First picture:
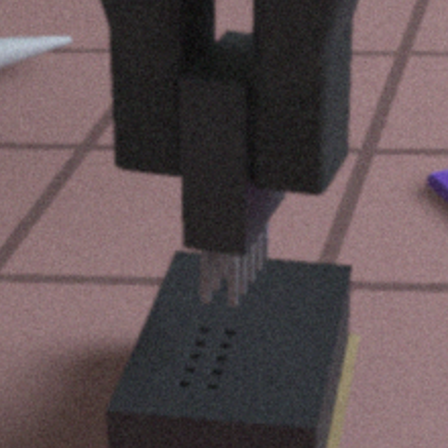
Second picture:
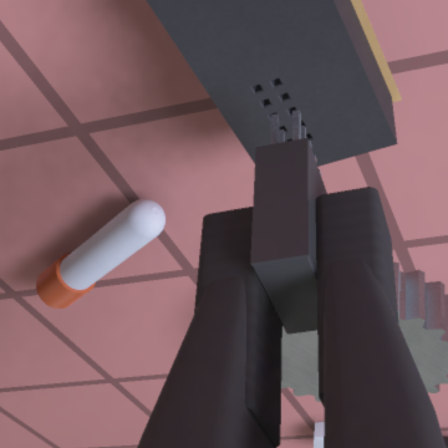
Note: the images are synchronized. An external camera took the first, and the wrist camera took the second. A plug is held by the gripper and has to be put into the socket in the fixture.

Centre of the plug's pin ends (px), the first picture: [236, 278]
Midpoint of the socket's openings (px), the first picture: [206, 356]
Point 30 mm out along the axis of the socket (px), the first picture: [205, 145]
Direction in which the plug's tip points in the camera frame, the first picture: [-0.07, 0.87, 0.49]
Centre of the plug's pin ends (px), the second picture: [297, 145]
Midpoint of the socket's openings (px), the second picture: [283, 114]
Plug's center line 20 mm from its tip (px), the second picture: [297, 242]
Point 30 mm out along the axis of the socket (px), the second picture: [283, 252]
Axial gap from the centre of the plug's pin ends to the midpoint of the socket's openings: 10.8 mm
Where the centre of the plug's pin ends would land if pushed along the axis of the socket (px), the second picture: [296, 99]
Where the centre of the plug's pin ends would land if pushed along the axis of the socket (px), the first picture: [235, 350]

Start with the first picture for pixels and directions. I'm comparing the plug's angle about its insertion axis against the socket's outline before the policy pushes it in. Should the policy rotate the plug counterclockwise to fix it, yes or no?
Yes.

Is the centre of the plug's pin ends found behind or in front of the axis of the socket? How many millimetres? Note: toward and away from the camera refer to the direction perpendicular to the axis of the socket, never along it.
Behind, 1.6 mm

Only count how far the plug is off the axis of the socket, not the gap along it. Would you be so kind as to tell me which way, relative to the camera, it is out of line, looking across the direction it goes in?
Away from the camera

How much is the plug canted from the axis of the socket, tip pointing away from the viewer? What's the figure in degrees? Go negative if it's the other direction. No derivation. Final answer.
-1

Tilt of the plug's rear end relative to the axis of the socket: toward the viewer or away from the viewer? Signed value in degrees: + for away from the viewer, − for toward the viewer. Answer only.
1
